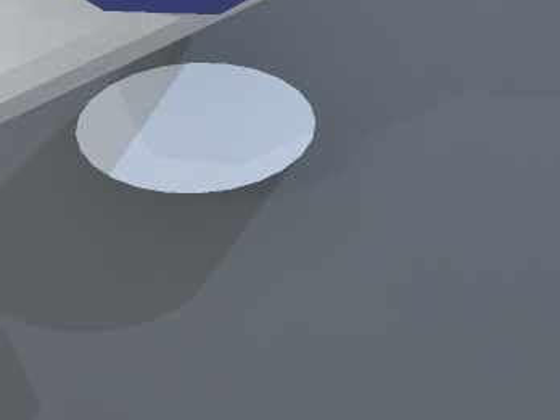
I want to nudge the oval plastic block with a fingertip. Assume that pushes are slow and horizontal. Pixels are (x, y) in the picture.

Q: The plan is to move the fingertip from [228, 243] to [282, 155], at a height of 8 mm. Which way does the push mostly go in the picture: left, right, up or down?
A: up

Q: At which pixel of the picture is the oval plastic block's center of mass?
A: [197, 129]

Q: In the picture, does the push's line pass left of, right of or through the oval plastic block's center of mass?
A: Right of it

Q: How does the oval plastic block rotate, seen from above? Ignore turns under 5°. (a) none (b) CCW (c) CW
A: b
